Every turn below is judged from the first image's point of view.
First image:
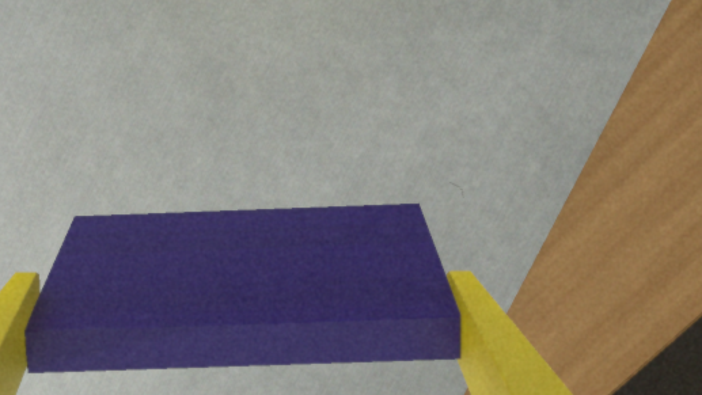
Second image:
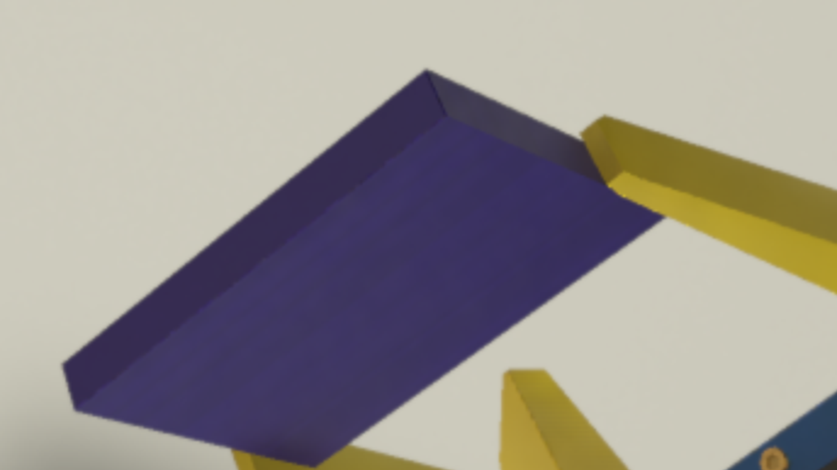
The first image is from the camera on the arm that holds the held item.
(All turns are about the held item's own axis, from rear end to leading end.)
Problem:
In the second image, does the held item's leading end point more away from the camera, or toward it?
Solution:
Toward
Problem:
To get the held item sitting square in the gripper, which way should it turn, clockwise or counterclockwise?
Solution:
Clockwise
